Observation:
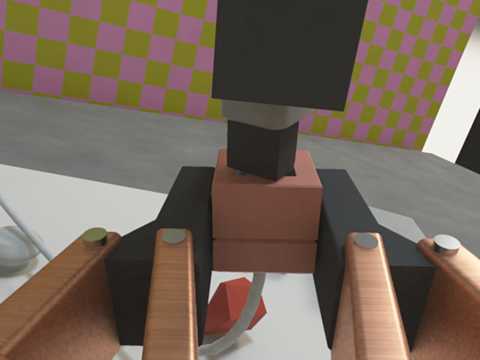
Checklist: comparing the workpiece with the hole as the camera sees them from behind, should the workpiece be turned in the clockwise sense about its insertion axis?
No

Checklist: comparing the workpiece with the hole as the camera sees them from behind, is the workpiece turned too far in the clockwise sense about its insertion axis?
Yes

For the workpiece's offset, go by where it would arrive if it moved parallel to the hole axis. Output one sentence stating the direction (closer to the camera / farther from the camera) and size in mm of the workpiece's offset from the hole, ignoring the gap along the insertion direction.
The workpiece is 1.8 mm closer to the camera.

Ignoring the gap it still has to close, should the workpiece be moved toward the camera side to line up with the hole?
No

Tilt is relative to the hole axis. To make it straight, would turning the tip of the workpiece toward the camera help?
Yes

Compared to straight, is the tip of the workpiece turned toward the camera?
No

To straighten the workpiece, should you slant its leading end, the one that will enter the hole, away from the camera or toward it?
toward
